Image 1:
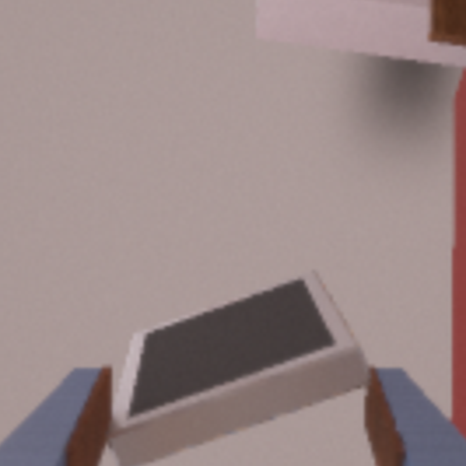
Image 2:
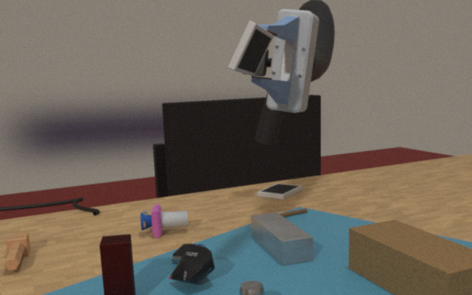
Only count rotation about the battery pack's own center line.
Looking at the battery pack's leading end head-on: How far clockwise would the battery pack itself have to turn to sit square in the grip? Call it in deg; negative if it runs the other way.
-19
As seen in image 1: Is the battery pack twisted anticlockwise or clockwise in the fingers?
anticlockwise
